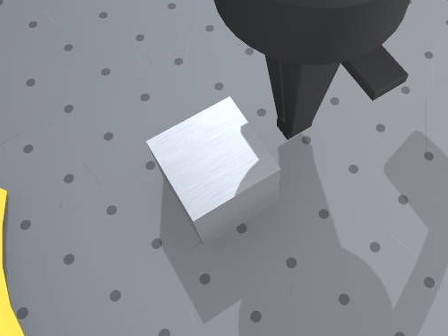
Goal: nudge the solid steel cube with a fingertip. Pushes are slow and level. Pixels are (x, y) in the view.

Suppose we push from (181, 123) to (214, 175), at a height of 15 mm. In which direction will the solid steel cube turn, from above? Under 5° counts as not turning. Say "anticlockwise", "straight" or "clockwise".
straight
